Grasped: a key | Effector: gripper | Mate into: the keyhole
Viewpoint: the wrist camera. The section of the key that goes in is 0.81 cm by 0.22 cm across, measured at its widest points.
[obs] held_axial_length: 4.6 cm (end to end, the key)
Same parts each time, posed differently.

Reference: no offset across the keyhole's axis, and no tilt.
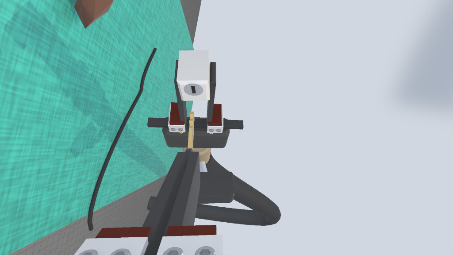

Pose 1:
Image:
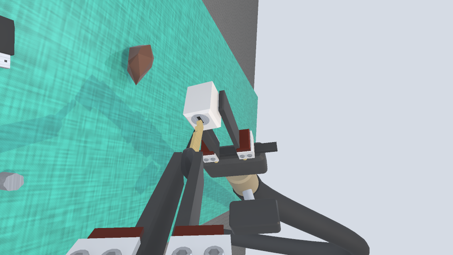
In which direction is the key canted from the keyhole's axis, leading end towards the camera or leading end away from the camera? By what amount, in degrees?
7° away
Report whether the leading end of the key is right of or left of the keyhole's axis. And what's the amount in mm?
0 mm
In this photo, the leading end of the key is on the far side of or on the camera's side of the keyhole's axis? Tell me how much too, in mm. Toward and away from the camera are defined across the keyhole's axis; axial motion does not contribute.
8 mm to the camera's side
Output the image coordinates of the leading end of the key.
[200, 121]
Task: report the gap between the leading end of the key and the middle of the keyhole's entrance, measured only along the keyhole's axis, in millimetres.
7

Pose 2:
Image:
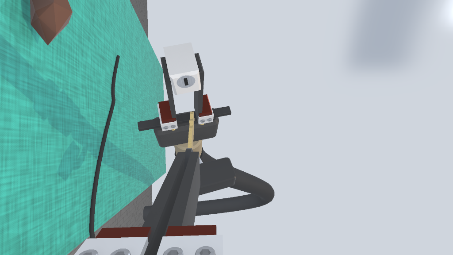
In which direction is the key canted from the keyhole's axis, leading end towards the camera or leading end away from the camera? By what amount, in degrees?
1° away
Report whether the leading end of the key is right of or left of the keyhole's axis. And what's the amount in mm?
1 mm left
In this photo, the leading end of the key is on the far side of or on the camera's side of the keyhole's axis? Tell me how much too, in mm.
4 mm to the camera's side
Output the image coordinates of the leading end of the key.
[192, 112]
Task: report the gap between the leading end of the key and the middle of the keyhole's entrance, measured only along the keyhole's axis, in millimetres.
30

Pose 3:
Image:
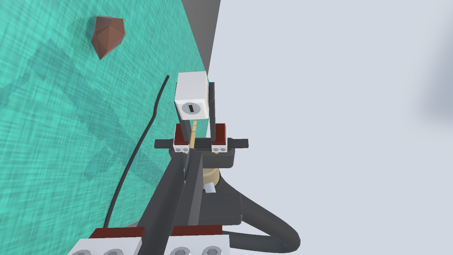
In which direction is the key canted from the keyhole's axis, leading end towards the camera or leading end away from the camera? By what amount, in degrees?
8° away
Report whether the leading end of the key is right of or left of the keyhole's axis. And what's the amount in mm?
3 mm right
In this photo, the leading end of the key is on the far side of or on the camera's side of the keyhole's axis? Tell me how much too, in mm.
1 mm to the camera's side
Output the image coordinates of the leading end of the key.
[195, 120]
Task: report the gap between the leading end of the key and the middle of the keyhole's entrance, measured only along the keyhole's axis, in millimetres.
12

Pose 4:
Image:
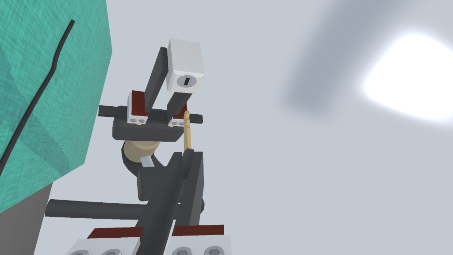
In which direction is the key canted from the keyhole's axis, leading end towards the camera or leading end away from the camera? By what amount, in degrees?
1° away
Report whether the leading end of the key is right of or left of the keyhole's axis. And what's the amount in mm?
2 mm left
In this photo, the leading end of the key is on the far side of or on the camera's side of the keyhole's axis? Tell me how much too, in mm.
4 mm to the far side
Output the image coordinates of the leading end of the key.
[186, 111]
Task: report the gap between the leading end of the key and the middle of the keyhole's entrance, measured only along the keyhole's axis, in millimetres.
22

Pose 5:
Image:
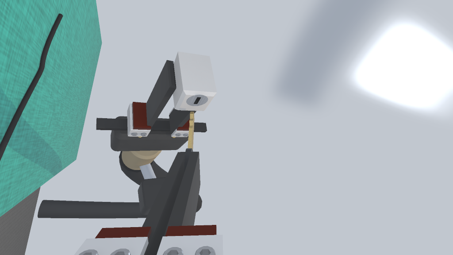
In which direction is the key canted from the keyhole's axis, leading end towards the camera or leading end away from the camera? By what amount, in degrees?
6° away
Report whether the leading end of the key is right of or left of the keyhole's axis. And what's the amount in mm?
4 mm left
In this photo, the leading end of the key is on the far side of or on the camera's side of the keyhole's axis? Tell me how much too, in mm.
11 mm to the far side
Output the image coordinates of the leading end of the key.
[192, 112]
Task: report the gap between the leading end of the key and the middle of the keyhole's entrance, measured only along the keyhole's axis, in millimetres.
2

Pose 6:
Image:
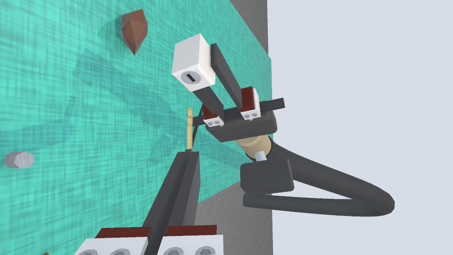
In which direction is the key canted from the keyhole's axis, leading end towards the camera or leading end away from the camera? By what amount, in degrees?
9° towards
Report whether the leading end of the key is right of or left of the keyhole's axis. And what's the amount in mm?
1 mm right
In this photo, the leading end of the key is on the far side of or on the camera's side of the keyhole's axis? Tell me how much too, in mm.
2 mm to the far side
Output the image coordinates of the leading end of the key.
[190, 108]
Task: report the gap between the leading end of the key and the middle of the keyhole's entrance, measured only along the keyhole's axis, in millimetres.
24
